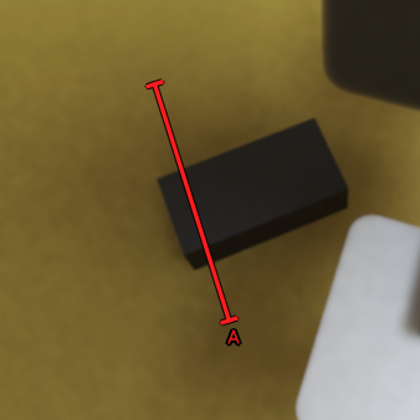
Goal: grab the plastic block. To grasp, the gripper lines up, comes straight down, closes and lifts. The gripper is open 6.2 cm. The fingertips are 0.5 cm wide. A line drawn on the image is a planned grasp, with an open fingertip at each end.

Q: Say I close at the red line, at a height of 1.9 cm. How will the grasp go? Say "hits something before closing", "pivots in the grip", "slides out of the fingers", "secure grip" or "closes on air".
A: closes on air
